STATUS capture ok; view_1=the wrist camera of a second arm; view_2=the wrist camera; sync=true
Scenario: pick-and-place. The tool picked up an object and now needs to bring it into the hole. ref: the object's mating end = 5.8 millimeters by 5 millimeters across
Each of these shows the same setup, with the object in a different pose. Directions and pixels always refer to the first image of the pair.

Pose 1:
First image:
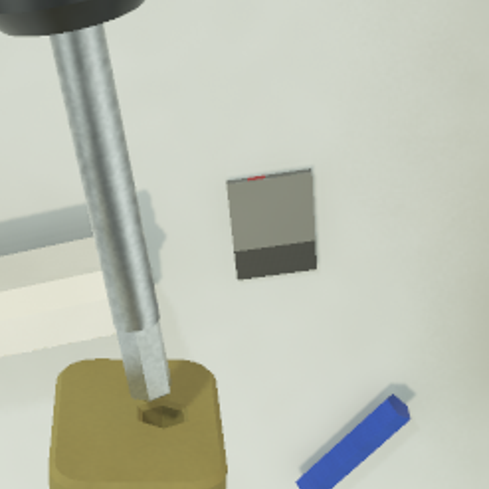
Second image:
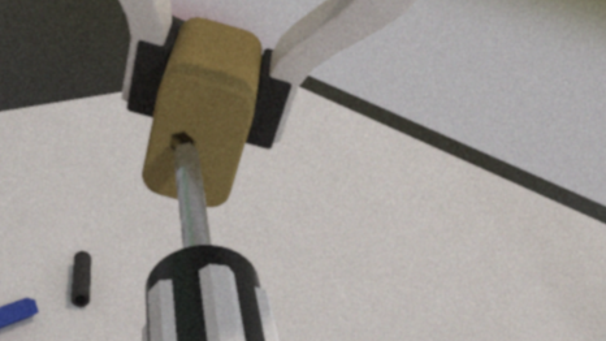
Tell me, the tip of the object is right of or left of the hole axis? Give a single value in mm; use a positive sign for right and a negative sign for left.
-1.5

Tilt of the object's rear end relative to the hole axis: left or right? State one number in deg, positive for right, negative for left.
-11

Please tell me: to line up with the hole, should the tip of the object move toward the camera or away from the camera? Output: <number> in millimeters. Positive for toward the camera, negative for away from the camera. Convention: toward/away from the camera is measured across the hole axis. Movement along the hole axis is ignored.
-0.3

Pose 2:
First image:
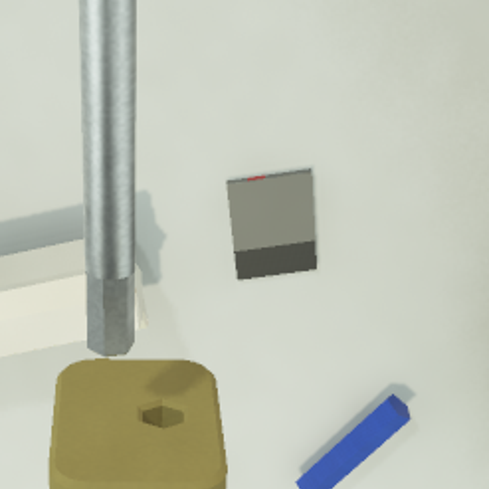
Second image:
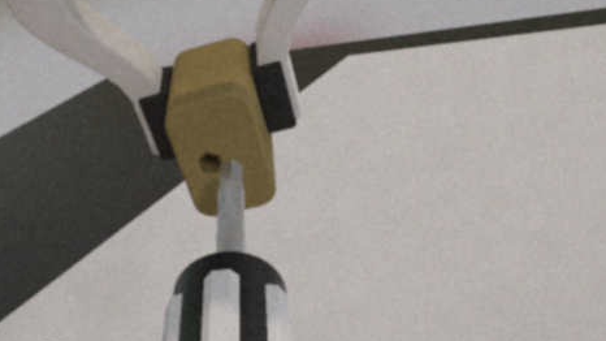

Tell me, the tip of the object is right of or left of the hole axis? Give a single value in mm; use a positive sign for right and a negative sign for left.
-6.5

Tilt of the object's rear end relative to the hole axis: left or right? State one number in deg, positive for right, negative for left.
0

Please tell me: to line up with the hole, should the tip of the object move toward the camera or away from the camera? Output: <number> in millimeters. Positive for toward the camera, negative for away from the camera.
-3.6

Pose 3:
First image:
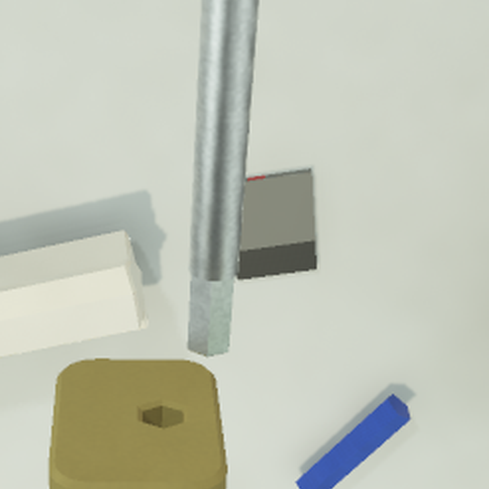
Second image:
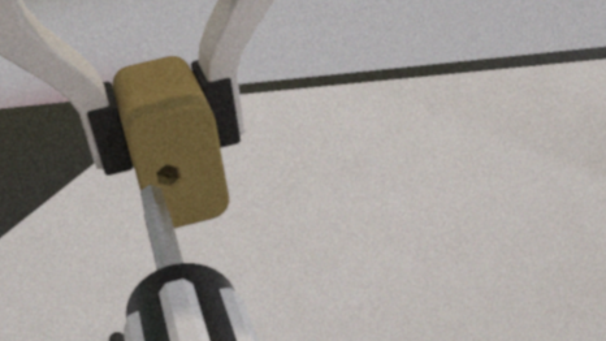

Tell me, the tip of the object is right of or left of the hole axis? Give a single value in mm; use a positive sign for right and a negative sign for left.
+5.4

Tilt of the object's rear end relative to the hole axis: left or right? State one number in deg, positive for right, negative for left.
+1

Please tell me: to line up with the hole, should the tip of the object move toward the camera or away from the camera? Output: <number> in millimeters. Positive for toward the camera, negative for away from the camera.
-1.8

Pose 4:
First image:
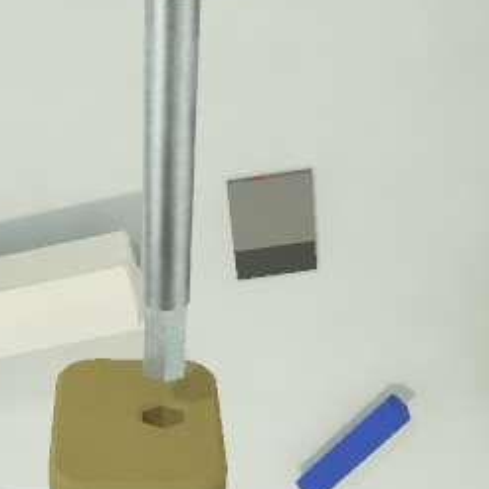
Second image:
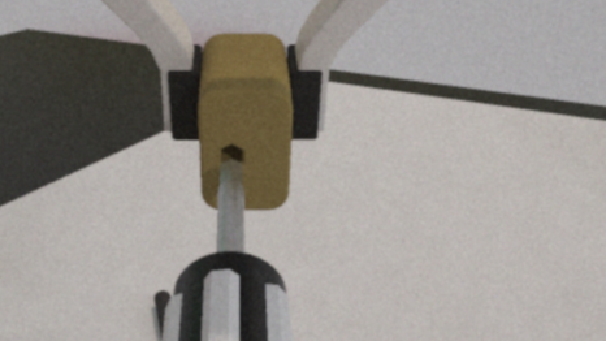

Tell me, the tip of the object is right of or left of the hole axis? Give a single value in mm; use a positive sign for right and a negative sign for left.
0.0

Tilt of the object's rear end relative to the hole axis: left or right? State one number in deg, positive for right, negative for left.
0

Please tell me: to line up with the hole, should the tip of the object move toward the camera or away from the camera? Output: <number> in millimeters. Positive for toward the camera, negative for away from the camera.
0.0

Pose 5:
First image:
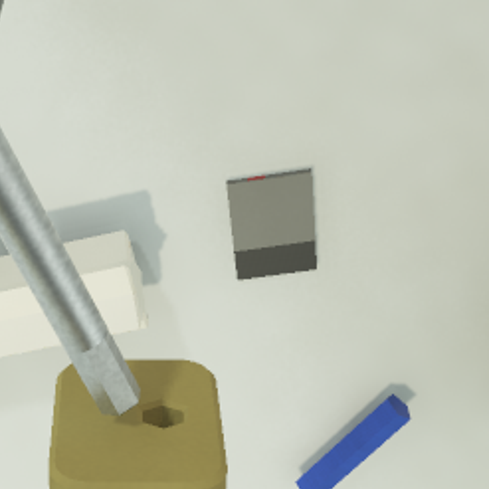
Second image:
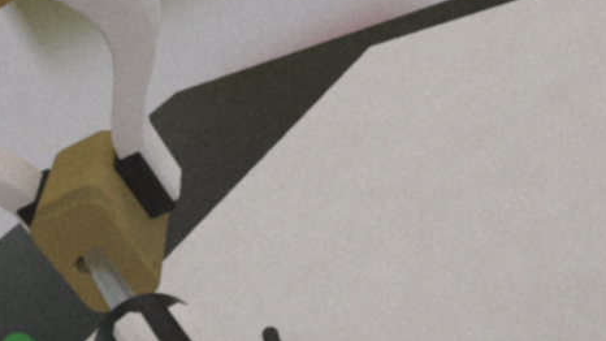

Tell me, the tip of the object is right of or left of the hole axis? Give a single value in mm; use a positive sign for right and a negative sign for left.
-5.1

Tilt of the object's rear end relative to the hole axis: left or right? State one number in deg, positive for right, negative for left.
-25

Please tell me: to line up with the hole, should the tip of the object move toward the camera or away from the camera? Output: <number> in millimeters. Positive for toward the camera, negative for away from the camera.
-3.4
